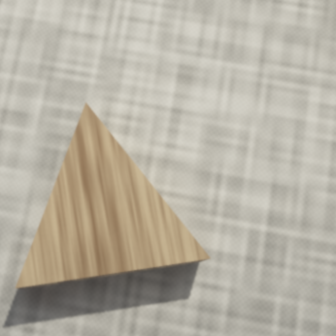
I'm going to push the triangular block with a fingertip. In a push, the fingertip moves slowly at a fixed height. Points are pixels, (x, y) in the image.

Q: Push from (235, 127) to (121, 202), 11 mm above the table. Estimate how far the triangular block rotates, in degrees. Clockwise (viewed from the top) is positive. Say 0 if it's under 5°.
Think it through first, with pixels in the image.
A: In the image, it goes mostly left.
The center of mass is at (102, 217).
The push's line passes through the center of mass.
Pushing left, through the center of mass, slides it with almost no turn.
Answer: 0
